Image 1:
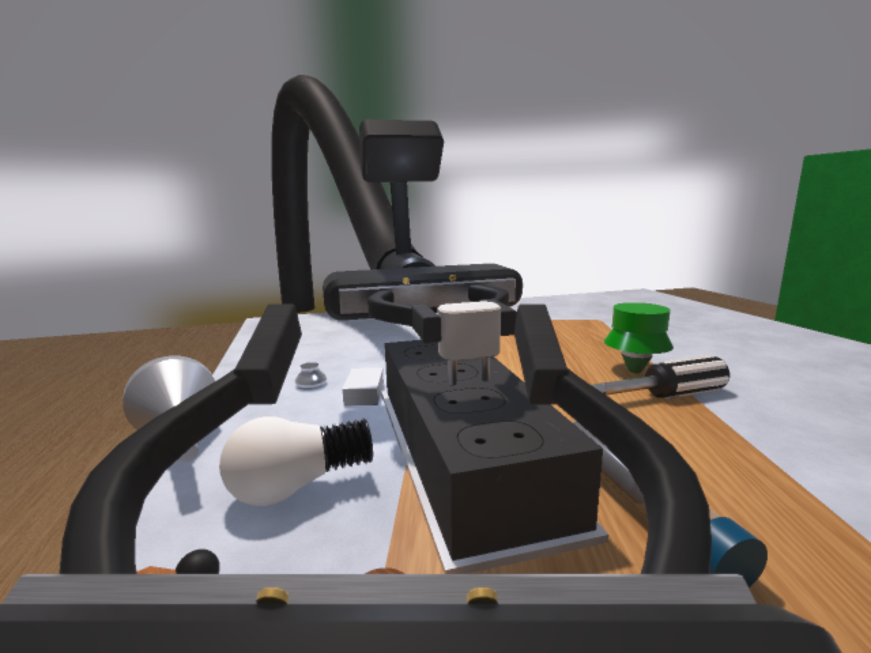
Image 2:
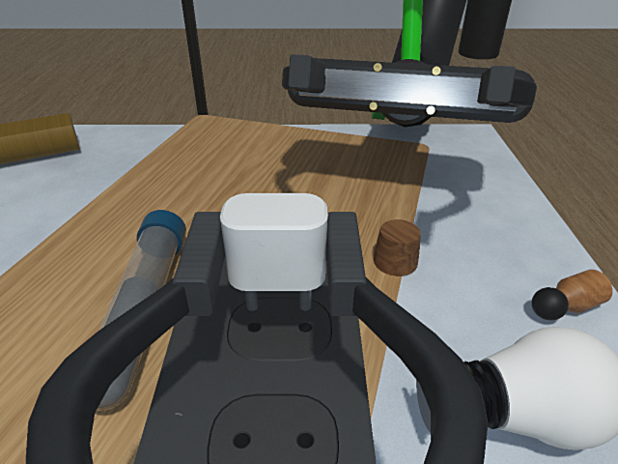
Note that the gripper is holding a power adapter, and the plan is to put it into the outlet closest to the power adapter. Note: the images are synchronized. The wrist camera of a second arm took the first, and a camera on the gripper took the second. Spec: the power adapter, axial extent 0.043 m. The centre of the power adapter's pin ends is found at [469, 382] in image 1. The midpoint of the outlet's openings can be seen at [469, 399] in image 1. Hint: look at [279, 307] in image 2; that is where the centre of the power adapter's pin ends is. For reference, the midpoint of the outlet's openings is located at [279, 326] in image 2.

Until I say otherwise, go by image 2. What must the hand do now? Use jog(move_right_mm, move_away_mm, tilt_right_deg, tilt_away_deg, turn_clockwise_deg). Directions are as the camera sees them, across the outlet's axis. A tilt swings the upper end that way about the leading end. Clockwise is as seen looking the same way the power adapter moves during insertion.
jog(0.0, 0.0, 0, 0, 0)
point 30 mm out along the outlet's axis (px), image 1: [469, 348]
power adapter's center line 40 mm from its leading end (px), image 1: [469, 311]
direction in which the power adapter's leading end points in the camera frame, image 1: [0.02, 0.97, 0.26]
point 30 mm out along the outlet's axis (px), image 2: [277, 265]
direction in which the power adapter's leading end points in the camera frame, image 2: [0.00, 0.80, 0.61]
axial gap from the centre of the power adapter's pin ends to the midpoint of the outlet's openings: 10.3 mm
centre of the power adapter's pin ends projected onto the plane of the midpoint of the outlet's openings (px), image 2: [279, 326]
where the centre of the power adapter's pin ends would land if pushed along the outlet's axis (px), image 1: [469, 399]
